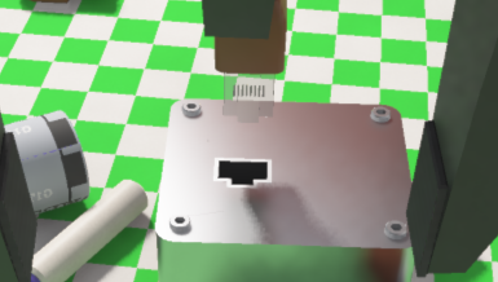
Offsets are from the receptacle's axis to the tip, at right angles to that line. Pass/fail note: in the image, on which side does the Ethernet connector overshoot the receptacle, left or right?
Right

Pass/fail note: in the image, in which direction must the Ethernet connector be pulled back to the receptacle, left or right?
Left

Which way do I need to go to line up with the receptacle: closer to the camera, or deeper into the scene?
Closer to the camera.

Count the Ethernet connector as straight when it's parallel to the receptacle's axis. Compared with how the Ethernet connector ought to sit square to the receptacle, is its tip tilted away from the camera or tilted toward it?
Away from the camera

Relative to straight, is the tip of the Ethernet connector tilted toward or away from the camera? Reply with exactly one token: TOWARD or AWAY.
AWAY
